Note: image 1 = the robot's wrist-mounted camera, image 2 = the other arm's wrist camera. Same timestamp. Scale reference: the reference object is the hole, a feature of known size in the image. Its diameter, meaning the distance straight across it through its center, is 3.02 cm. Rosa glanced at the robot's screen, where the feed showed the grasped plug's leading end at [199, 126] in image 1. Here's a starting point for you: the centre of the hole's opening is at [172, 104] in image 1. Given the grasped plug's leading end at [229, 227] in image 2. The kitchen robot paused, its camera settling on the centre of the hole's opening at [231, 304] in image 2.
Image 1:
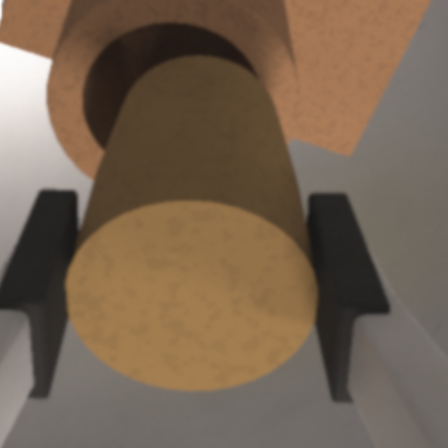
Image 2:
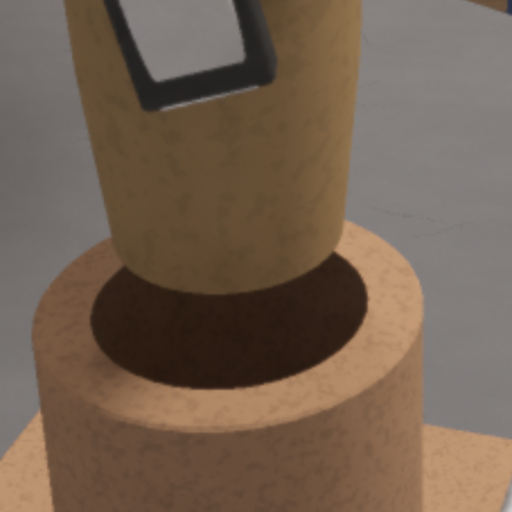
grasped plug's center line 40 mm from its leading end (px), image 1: [191, 291]
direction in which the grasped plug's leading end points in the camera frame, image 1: [0.03, -0.55, 0.83]
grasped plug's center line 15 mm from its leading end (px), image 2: [222, 108]
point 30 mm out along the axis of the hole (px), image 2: [216, 60]
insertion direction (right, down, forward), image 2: [-0.04, 0.90, 0.44]
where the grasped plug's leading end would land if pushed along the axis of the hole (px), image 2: [232, 280]
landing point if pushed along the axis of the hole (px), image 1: [199, 104]
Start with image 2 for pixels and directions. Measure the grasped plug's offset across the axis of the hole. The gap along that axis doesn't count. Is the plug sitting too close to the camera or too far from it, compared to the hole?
Too far
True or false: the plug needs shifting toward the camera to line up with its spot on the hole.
True
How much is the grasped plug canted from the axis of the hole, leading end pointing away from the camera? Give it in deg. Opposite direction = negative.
1
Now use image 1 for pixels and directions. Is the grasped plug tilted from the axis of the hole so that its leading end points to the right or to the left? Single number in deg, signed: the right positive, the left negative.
1
